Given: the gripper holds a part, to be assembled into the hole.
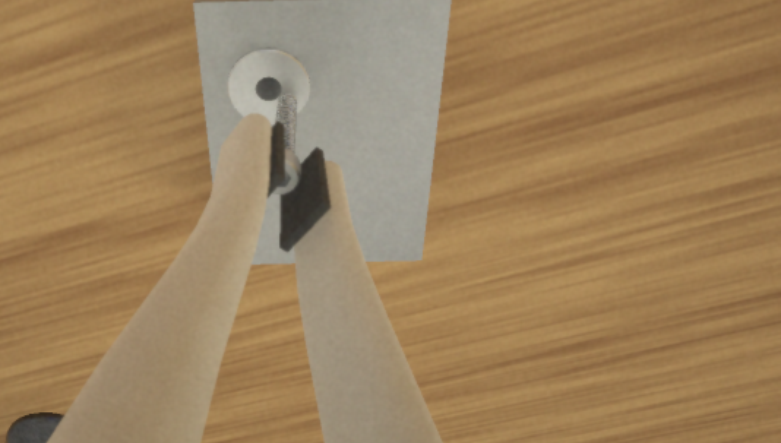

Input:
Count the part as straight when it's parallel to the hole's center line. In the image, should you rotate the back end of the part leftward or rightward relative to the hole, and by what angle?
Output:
Rightward, 3°

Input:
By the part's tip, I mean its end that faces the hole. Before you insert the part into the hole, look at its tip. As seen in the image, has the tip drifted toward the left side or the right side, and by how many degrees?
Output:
The right side, 3 degrees

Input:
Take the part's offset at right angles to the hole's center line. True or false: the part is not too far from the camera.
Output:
False

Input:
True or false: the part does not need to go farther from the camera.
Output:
True

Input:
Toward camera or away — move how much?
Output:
3.4 mm toward the camera.

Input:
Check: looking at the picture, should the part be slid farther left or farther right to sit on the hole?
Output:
Farther left
